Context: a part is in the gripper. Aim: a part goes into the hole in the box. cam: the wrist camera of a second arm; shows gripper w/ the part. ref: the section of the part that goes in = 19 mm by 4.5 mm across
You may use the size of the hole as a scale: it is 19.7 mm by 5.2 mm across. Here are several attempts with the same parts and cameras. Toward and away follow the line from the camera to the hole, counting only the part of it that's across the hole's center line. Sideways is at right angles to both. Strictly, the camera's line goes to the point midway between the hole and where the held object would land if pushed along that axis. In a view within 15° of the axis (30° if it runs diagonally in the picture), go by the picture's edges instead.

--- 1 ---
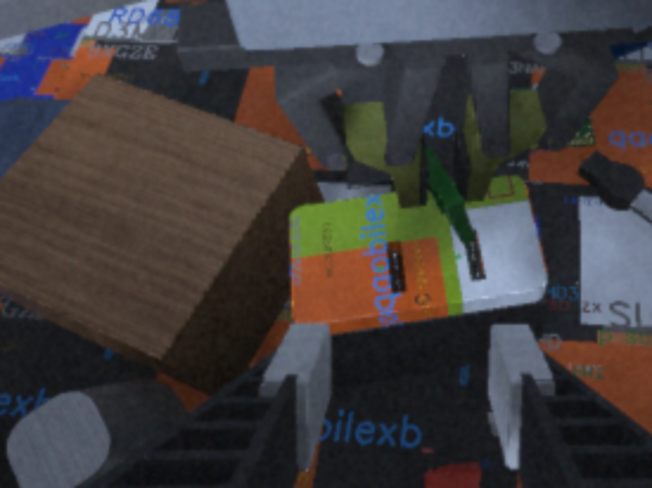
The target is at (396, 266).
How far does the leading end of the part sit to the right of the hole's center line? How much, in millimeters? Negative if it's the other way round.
21

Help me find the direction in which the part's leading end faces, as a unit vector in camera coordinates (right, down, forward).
[0.18, 0.43, 0.88]

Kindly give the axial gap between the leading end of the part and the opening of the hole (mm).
27 mm

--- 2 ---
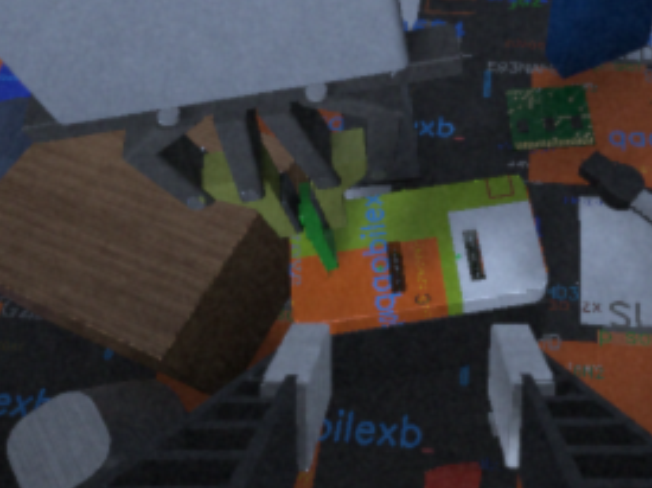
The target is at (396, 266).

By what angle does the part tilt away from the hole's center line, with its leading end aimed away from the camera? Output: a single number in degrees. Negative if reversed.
-3.7

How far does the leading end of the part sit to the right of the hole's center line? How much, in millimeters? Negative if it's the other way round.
-19

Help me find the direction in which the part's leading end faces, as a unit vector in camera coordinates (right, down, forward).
[0.06, 0.51, 0.86]

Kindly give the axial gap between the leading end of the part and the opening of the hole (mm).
2 mm

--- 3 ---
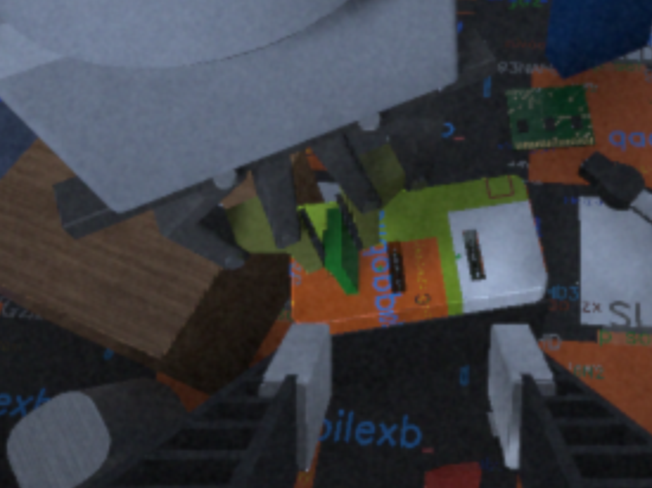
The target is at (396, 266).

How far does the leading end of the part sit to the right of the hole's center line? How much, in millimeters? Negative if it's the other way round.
-14

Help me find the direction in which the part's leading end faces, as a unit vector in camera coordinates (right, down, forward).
[0.09, 0.45, 0.89]

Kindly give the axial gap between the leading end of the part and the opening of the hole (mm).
1 mm

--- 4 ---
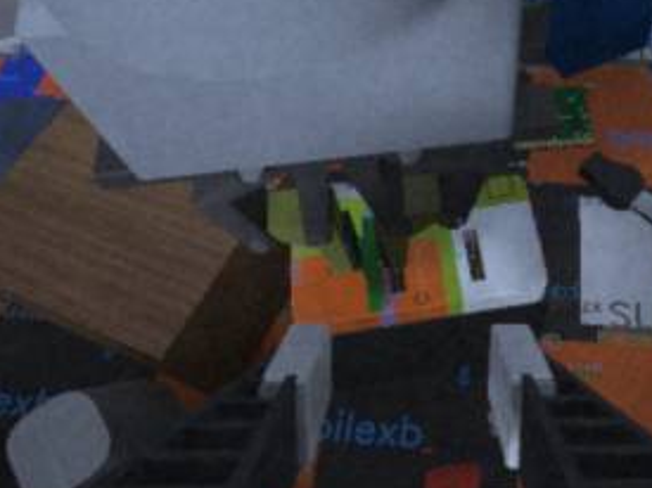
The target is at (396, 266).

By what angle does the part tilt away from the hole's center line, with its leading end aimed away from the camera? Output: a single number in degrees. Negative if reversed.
-8.6

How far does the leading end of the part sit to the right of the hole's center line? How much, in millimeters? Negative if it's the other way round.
-9

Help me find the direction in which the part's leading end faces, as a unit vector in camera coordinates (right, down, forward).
[-0.06, 0.61, 0.79]

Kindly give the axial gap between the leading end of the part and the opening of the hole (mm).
3 mm

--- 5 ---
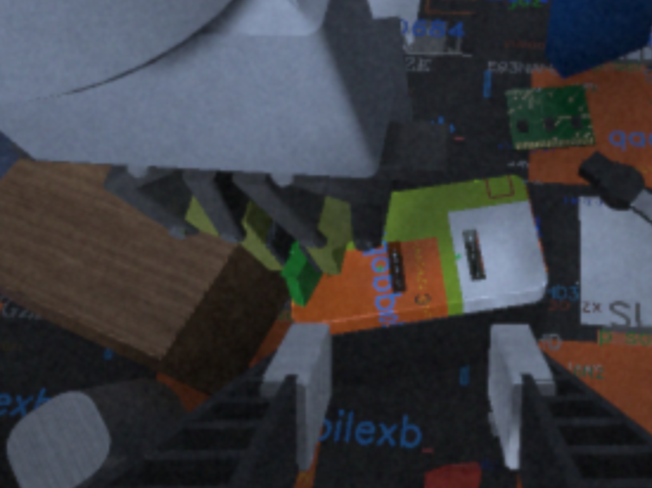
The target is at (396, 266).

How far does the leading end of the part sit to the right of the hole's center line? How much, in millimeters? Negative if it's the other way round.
-28

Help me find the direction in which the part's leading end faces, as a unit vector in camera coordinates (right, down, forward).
[-0.11, 0.47, 0.87]

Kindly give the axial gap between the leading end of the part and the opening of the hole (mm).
1 mm

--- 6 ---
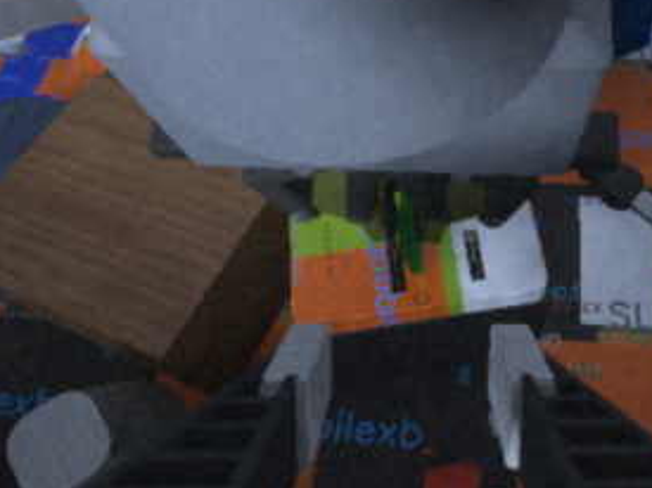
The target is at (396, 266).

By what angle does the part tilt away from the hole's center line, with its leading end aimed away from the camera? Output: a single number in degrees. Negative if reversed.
5.7

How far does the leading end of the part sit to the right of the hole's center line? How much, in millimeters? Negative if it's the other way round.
8

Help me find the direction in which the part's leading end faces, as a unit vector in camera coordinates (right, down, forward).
[0.06, 0.36, 0.93]

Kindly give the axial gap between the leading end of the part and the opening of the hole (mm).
4 mm

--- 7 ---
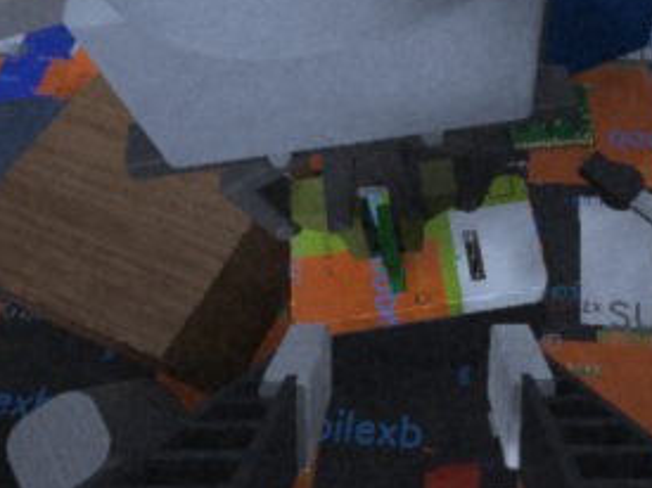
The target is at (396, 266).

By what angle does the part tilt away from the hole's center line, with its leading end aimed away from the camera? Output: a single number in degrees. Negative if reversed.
0.0

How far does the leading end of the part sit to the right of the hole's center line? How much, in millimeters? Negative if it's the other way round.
0

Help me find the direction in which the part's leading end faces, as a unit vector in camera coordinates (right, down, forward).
[0.02, 0.46, 0.89]

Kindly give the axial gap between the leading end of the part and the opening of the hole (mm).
0 mm

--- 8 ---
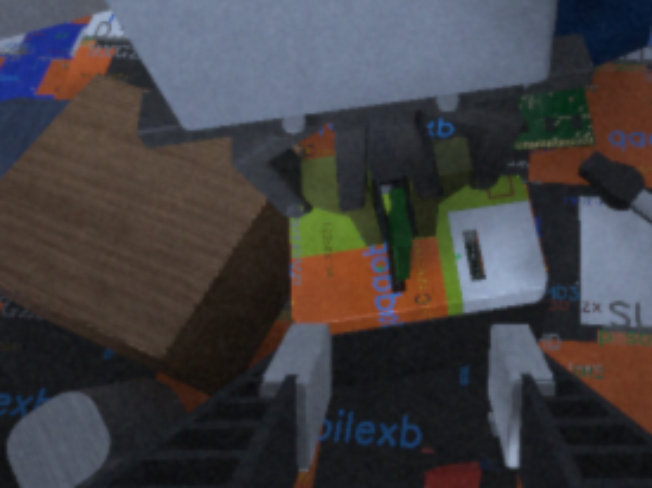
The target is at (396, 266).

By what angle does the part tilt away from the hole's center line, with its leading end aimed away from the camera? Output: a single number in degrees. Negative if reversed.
-0.6

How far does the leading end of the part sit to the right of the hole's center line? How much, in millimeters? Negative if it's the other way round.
2

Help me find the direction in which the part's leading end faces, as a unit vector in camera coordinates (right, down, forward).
[-0.08, 0.49, 0.87]

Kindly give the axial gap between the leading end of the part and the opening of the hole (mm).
5 mm
